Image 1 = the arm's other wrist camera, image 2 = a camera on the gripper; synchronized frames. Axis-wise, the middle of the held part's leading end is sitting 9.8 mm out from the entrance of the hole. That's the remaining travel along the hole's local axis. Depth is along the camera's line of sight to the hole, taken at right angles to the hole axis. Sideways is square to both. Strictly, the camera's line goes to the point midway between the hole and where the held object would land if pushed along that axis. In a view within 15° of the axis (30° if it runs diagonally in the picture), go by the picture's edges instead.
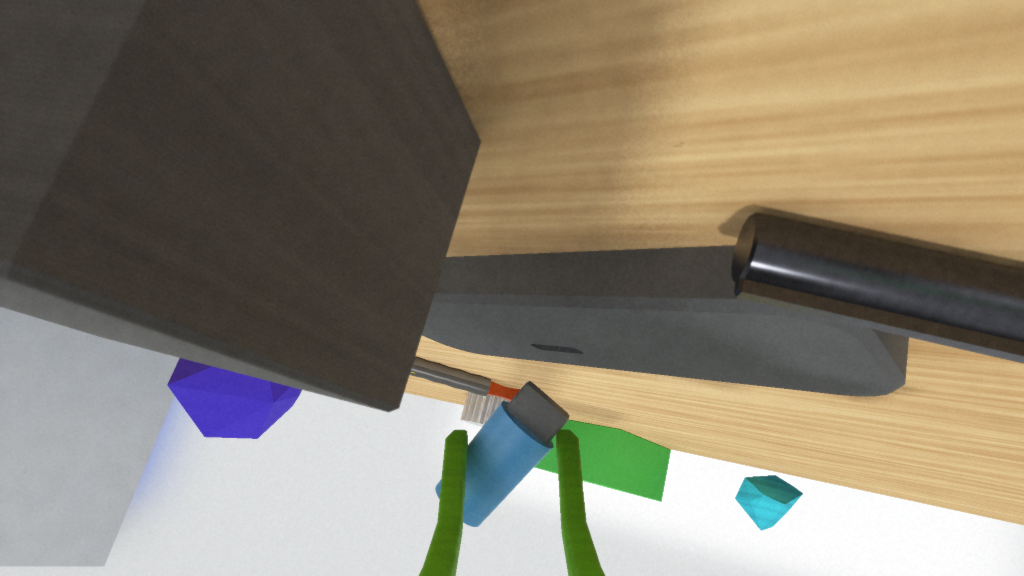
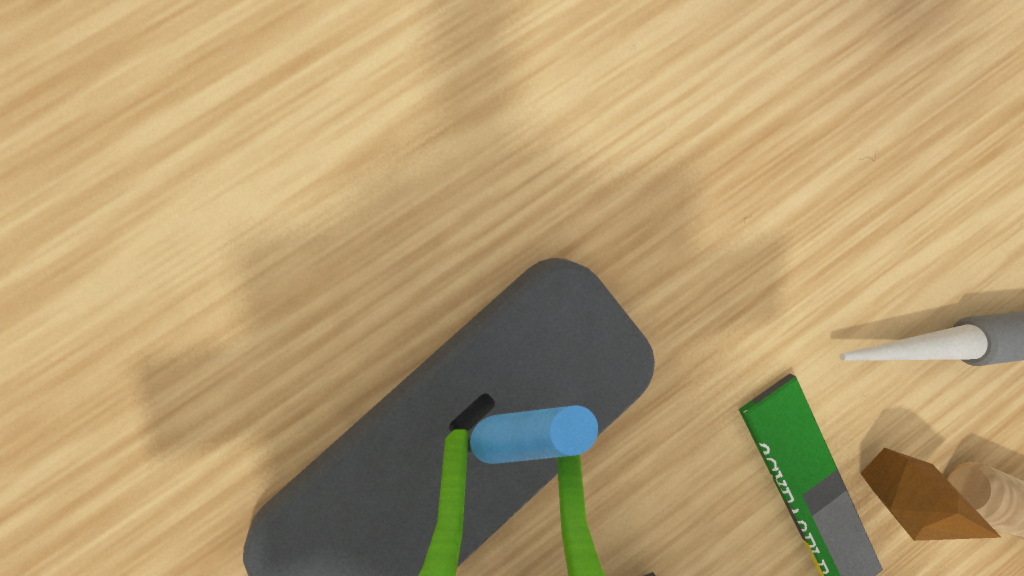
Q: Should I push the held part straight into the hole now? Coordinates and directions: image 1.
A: Not yet. Tilt the held part's rear end 26 degrees to the right and 24 degrees nearer to the camera, pivoting on its tip. Turn it 38 degrees anticlockwise, as seen from its rear end. Shift the held part 0.8 mm to the left and 1.4 mm further from the camera. Then push it straight in.
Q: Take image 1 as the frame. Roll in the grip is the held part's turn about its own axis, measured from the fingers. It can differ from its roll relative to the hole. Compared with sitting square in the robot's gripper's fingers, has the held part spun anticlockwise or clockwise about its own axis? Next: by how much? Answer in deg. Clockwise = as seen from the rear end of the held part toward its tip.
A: anticlockwise, 15 degrees
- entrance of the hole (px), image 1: [556, 348]
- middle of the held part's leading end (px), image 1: [548, 399]
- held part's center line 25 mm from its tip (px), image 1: [466, 495]
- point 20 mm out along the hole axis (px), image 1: [531, 453]
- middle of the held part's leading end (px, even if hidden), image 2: [477, 441]
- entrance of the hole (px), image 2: [472, 415]
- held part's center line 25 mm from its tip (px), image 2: [563, 431]
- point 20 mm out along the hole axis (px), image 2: [492, 456]
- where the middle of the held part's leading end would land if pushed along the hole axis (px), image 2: [468, 422]
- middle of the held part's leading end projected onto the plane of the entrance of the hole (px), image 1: [561, 348]
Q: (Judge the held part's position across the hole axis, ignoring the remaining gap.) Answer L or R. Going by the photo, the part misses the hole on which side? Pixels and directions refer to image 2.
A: L
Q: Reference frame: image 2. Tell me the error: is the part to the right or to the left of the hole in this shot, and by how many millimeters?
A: To the left, 1.3 millimeters
